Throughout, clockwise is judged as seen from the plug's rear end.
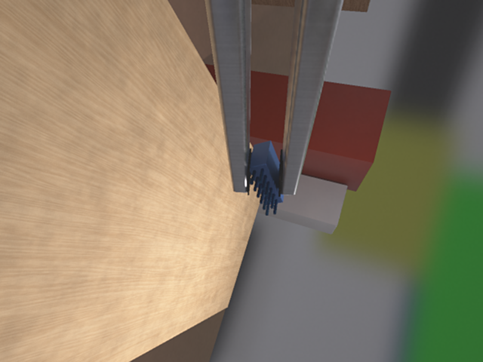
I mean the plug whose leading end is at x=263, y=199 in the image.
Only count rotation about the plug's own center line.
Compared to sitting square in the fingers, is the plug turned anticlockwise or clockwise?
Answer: Clockwise

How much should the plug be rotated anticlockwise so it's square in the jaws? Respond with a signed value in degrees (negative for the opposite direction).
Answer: +22.1
